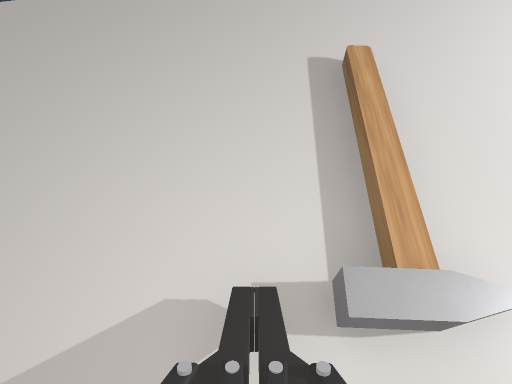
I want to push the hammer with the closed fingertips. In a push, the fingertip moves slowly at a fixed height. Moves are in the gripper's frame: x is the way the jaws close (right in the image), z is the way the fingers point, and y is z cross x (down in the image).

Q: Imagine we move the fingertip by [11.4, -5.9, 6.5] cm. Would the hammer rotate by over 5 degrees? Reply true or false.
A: true
